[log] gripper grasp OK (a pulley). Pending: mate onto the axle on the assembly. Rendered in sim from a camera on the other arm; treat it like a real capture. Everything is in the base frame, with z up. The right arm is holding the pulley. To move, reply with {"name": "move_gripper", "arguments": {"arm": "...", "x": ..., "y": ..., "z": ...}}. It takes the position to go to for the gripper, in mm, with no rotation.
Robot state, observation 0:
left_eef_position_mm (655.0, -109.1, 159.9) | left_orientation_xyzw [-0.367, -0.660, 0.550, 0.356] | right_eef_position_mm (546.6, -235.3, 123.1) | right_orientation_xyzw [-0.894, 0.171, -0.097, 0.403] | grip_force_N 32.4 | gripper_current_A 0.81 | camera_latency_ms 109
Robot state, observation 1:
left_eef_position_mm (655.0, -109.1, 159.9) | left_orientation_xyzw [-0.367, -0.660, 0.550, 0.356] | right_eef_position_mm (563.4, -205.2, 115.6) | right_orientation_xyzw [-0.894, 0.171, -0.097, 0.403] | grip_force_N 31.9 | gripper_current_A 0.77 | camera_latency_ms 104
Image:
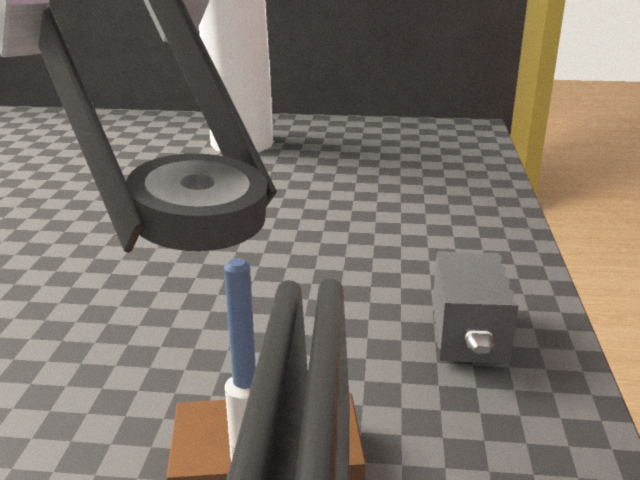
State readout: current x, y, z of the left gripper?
(655.0, -109.1, 159.9)
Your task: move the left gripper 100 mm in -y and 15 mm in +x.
{"name": "move_gripper", "arguments": {"arm": "left", "x": 670.0, "y": -209.1, "z": 159.9}}
